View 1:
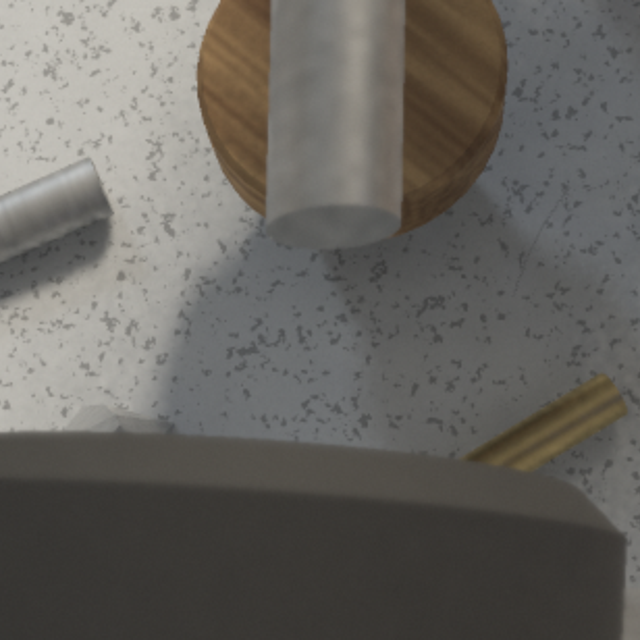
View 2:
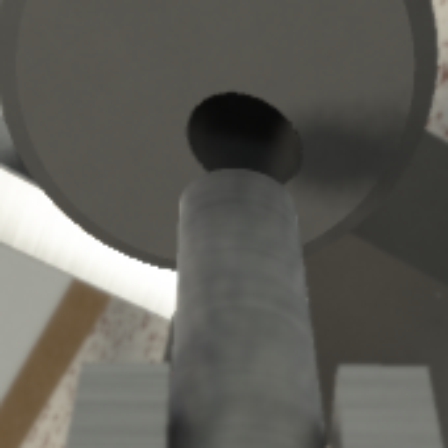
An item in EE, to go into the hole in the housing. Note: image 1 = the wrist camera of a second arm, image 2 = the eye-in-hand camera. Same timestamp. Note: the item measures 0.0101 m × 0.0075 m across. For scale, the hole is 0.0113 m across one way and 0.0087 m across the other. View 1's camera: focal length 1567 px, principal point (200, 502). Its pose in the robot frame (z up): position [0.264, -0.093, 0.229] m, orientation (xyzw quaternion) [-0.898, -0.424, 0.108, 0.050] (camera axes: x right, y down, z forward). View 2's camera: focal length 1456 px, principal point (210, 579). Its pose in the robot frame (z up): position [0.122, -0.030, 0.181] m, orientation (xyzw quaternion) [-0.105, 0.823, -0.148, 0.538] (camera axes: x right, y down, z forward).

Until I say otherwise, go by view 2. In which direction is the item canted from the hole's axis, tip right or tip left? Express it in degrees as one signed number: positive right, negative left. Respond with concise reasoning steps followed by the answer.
Tip at (238, 211)
30 mm back along its center line: (245, 379)
If it were straight, that would be at (235, 391)
The difference has a component of 9.7 px right
At about 14.52 px/mm, that's 9.7 / 14.52 = 0.7 mm
Its back end leans asin(0.7 / 30) = 1° that way, so its tip points left
Answer: -1
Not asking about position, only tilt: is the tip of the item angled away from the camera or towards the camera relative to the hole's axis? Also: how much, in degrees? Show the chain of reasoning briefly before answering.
Tip at (238, 211)
30 mm back along its center line: (245, 379)
If it were straight, that would be at (235, 391)
The difference has a component of 12.2 px towards the camera
At about 12.65 px/mm, that's 12.2 / 12.65 = 1.0 mm
Its back end leans asin(1.0 / 30) = 2° that way, so its tip points away from the camera
Answer: away, 2°
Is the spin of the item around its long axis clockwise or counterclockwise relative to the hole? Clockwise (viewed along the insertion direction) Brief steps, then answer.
Across its tip, its midline runs from (180, 202) to (295, 220)
Matched to the hole, that would run from (188, 181) to (286, 240)
So it's rolled about 23° counterclockwise
Answer: counterclockwise
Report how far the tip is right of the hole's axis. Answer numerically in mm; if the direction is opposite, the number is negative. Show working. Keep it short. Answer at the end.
Tip at (238, 211), hole at (244, 143)
Gap along the axis ≈ 15.2 mm
Pushed straight in, it lands at (239, 144)
Its miss has a component of 5.7 px left
Scale that way ≈ 10.69 px/mm
Offset = 5.7 / 10.69 = 0.5 mm
Answer: -0.5
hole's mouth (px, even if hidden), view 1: (311, 490)
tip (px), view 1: (332, 228)
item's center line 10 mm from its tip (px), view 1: (336, 59)
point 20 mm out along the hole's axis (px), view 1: (332, 148)
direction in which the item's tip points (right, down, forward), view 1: [-0.03, 1.00, -0.09]
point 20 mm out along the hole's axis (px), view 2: (244, 234)
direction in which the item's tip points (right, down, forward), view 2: [0.00, -0.59, 0.81]
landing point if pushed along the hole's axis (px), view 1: (316, 490)
